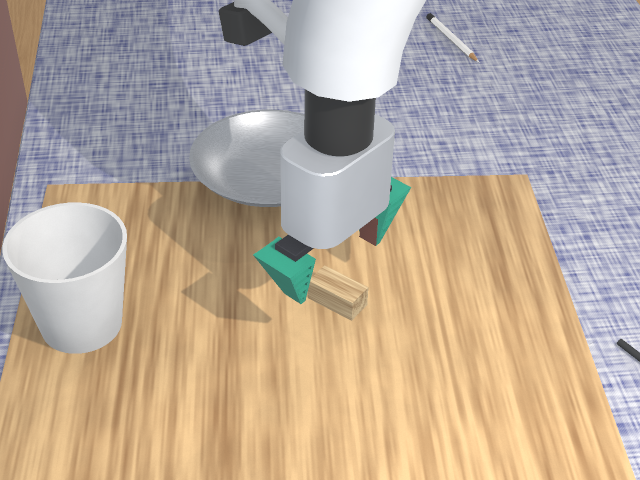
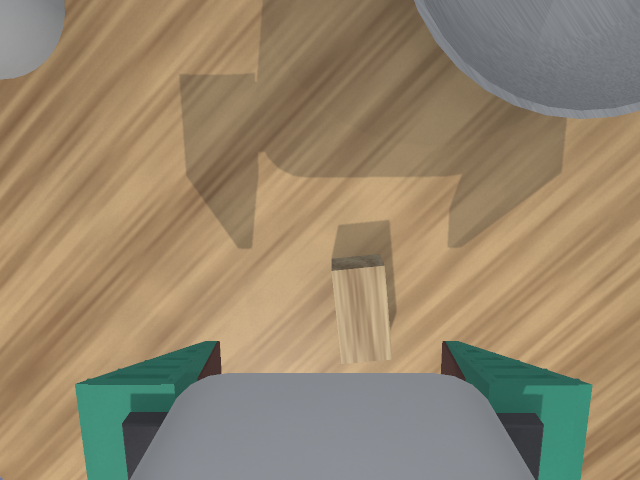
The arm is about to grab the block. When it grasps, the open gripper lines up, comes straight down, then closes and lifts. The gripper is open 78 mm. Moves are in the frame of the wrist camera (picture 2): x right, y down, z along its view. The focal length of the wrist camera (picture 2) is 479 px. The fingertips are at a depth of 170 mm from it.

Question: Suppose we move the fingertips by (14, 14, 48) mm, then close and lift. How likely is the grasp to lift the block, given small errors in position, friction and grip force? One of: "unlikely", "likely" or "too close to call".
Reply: too close to call

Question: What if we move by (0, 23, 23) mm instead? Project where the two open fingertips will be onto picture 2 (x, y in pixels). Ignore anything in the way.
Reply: (232, 405) and (426, 405)

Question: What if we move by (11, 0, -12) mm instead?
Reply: (245, 371) and (483, 371)

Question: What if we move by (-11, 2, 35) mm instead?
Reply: (211, 345) and (393, 345)

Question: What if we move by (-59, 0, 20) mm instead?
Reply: (81, 349) and (277, 349)

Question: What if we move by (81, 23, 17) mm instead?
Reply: (437, 408) and (639, 409)

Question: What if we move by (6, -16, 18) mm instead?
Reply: (244, 310) and (443, 310)

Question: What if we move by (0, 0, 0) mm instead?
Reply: (221, 362) and (441, 362)

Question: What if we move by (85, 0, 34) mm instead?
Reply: (437, 341) and (622, 341)
